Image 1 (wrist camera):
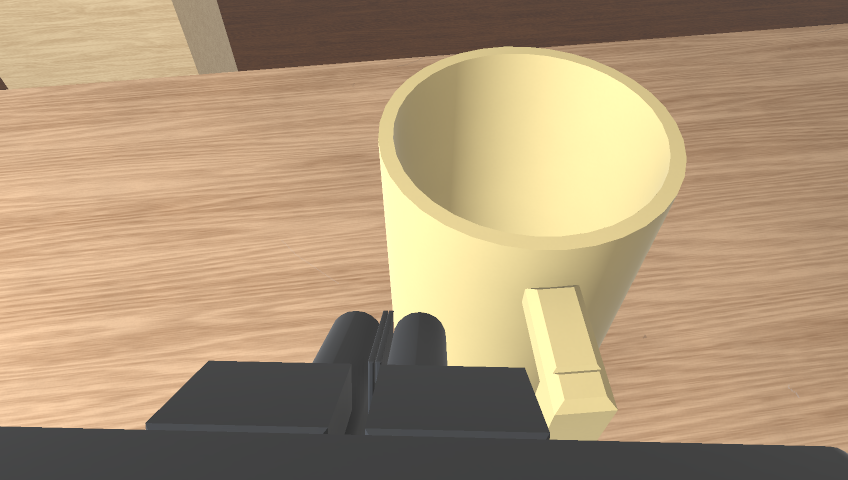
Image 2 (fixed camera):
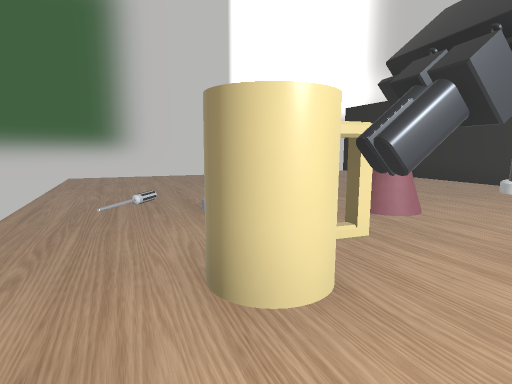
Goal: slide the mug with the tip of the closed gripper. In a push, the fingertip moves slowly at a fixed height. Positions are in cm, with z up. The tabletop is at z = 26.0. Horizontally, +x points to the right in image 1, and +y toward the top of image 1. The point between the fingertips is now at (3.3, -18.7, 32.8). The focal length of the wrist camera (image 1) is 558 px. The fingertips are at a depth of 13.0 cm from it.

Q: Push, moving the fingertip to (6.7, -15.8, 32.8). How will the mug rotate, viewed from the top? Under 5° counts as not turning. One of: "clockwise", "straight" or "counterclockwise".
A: counterclockwise
